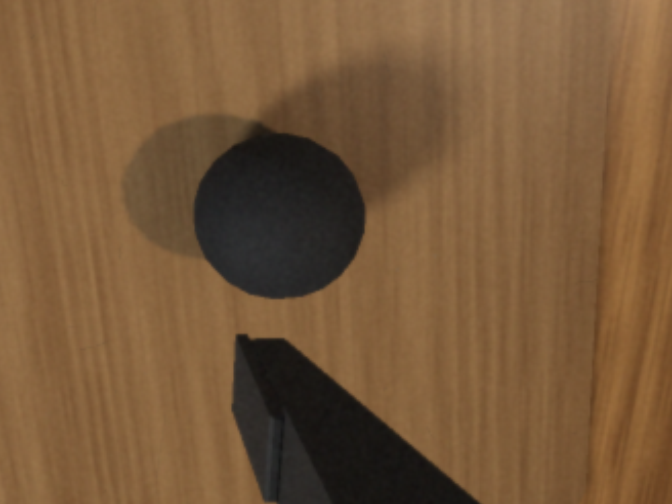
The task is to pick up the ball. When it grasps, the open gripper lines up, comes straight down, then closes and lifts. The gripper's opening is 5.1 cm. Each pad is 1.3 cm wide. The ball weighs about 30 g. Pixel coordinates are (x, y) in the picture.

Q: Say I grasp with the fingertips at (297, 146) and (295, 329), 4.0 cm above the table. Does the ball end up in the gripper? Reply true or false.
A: false
